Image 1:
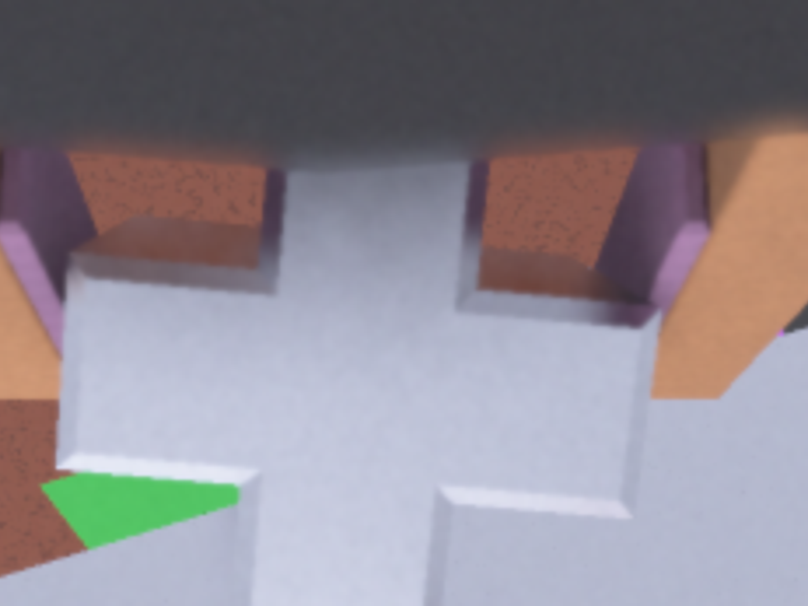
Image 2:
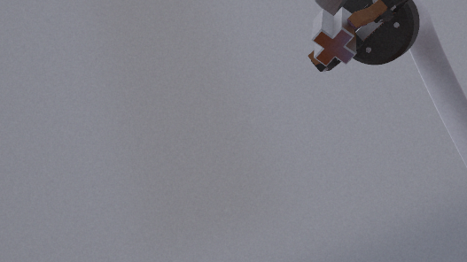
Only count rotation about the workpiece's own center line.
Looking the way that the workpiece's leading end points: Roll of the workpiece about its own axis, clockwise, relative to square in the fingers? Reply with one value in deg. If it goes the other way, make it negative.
+5
